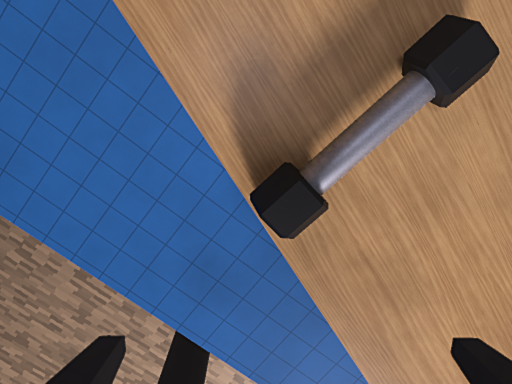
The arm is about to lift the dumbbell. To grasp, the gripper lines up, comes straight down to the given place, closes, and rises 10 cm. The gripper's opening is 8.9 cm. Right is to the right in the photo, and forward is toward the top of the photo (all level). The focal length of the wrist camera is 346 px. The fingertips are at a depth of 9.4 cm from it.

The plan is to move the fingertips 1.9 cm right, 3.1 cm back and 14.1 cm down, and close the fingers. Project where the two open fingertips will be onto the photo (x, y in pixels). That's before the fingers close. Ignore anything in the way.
(231, 244) and (360, 245)

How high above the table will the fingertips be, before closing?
4.3 cm

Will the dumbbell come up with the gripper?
No
